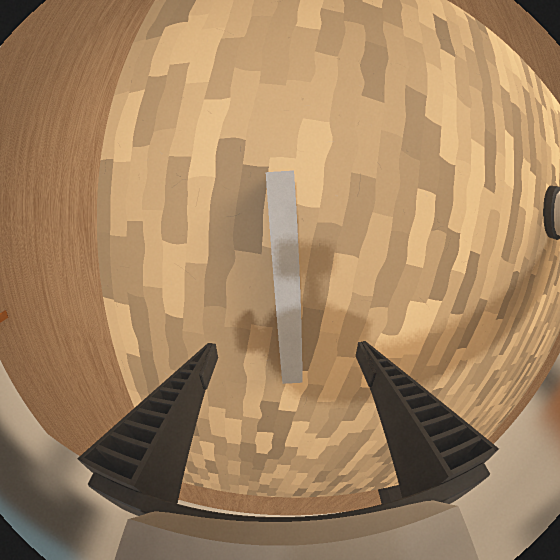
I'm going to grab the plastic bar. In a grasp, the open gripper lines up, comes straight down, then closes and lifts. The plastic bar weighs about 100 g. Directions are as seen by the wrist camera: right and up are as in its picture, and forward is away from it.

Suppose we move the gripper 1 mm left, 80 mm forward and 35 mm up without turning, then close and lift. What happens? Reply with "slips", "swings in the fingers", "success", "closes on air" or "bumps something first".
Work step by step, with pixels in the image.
Open fingertips: (239, 285) and (327, 284)
Their height above the table: 7 mm
Way in: clear.
The fingers overlap it by 23 mm from their tips.
Width at the pads: 20 mm
Once gripped, the pads press on it head-on.
Weight: about 100 g
Center of mass: (287, 289), 1 mm horizontally from the middle of where it's gripped
The pads can hold that.
Answer: success

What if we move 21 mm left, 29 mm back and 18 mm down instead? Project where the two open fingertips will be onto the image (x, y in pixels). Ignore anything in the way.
(165, 397) and (328, 405)

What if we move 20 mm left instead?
(184, 348) and (321, 350)

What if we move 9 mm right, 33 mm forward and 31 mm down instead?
(244, 377) and (350, 374)

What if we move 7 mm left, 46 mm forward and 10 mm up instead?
(223, 318) and (327, 318)
